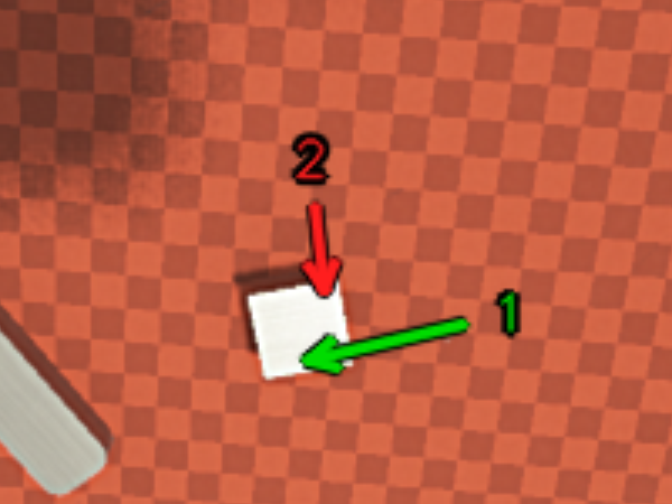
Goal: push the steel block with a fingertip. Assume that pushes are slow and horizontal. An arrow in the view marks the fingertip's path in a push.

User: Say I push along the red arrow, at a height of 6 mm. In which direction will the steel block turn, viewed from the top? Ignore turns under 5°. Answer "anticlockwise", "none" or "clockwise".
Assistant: clockwise
